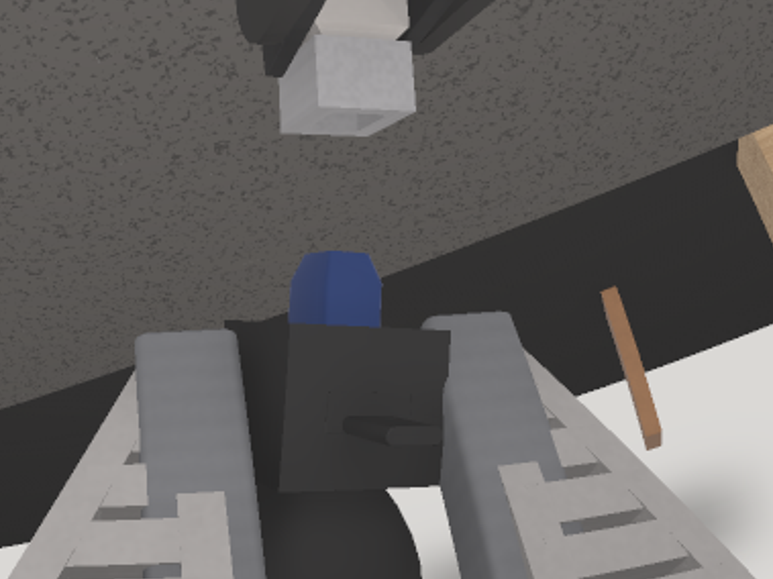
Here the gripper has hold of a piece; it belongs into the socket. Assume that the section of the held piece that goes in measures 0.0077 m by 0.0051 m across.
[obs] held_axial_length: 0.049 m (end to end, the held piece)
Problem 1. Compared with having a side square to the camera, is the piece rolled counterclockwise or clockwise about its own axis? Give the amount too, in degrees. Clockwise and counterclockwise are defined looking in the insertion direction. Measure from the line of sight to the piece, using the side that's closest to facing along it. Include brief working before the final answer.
Across its tip, its midline runs from (316, 252) to (355, 255)
Square to the camera, that would run from (314, 253) to (357, 255)
So it's rolled about 27° clockwise
So: 27° clockwise
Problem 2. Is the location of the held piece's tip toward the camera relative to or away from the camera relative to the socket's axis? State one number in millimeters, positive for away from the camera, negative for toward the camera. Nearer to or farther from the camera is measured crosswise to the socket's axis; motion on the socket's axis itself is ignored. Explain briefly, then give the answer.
Tip at (336, 254), socket at (345, 122)
Gap along the axis ≈ 13.4 mm
Pushed straight in, it lands at (330, 92)
Its miss has a component of 31.0 px toward the camera
Scale that way ≈ 2.48 px/mm
Offset = 31.0 / 2.48 = 12.5 mm
So: -12.5
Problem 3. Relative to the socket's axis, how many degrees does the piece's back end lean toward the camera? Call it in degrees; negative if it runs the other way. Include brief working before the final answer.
Tip at (336, 254)
20 mm back along its center line: (320, 500)
If it were straight, that would be at (334, 499)
The difference has a component of 1.6 px toward the camera
At about 2.76 px/mm, that's 1.6 / 2.76 = 0.6 mm
Its back end leans asin(0.6 / 20) = 2° that way, so its tip points away from the camera
So: +2
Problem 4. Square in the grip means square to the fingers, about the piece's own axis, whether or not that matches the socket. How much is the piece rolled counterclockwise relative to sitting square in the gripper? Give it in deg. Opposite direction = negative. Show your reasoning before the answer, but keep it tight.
Across its tip, its midline runs from (316, 252) to (355, 255)
Square in the fingers, that would run from (314, 252) to (357, 255)
So it's rolled about 14° clockwise
So: -14
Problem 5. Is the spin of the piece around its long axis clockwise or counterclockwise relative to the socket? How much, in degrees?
7° clockwise
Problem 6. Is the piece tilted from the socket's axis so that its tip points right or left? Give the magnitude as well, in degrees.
3° right
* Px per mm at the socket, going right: 10.2
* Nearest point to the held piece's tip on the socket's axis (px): (350, 261)
